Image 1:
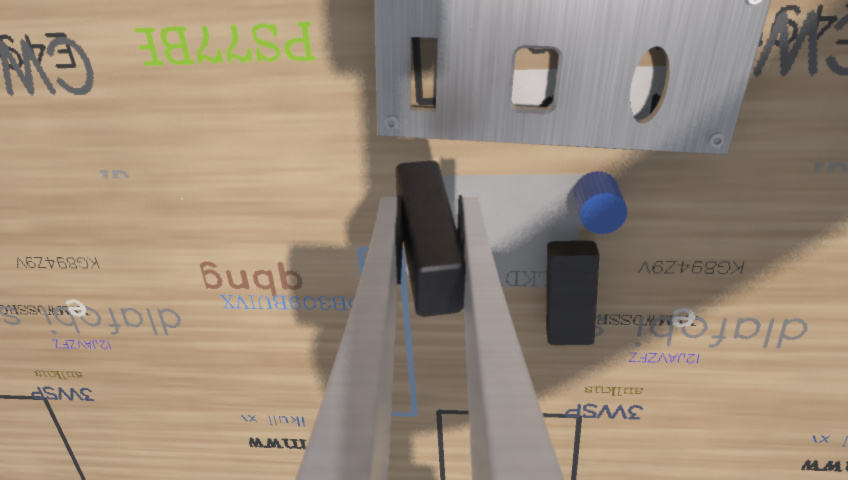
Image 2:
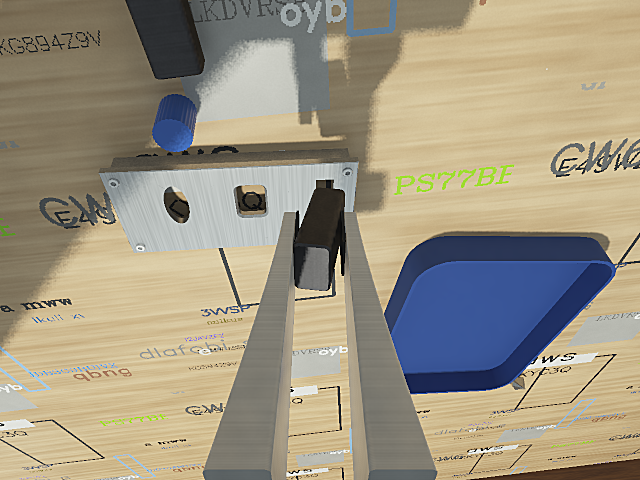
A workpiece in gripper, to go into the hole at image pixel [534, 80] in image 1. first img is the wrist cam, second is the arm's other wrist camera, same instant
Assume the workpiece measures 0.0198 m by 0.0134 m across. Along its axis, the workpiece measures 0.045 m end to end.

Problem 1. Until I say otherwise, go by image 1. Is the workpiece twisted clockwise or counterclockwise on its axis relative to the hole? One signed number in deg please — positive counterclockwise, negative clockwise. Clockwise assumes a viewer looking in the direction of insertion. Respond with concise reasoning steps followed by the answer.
Across its tip, its midline runs from [398, 187] to [436, 183]
Matched to the hole, that would run from [398, 186] to [436, 183]
So it's rolled about 1° counterclockwise
Final answer: 1

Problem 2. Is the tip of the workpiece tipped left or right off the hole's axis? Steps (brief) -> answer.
Tip at [417, 185]
30 mm back along its center line: [432, 253]
If it were straight, that would be at [404, 231]
The difference has a component of 28.0 px right
At about 3.63 px/mm, that's 28.0 / 3.63 = 7.7 mm
Its tail end leans asin(7.7 / 30) = 15° that way, so its tip points left
Final answer: left

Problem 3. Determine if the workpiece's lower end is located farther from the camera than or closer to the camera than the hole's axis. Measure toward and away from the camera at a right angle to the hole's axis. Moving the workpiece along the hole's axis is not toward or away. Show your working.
Image 1: tip at [417, 185], hole at [534, 80]
Image 2: tip at [329, 208], hole at [251, 201]
Let g be the gap along the axis, d the offset away from image 1's camera, and s the offset to the right in image 1
s ≈ -35.2 mm
In image 1 it looks 22.5 mm out along the axis: 0.26 g + 0.92 d + 0.3 s = 22.5
In image 2 it looks 2.0 mm out along the axis: 0.68 g - 0.73 d + 0.06 s = 2.0
Solving: g = 34.2 mm, d = 26.3 mm
Final answer: farther

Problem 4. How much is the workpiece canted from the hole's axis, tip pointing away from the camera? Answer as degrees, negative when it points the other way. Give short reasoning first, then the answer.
Tip at [417, 185]
30 mm back along its center line: [432, 253]
If it were straight, that would be at [404, 231]
The difference has a component of 23.6 px farther from the camera
At about 3.15 px/mm, that's 23.6 / 3.15 = 7.5 mm
Its tail end leans asin(7.5 / 30) = 14° that way, so its tip points closer to the camera
Final answer: -14
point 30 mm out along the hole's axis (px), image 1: [540, 107]
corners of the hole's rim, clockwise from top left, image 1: [516, 48], [560, 50], [552, 111], [510, 109]
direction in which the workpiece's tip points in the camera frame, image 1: [-0.15, -0.69, 0.70]
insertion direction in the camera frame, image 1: [0.10, -0.49, 0.87]
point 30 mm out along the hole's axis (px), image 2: [251, 245]
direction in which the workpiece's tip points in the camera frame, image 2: [0.15, -0.53, 0.83]
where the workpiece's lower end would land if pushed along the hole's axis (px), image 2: [321, 159]
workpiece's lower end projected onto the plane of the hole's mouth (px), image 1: [428, 146]

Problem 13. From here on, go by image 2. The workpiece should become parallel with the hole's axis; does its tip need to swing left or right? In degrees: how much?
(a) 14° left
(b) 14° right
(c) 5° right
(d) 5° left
a

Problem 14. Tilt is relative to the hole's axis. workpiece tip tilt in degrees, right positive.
14

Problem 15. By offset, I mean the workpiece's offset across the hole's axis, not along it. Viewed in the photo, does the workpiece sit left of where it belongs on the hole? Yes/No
No
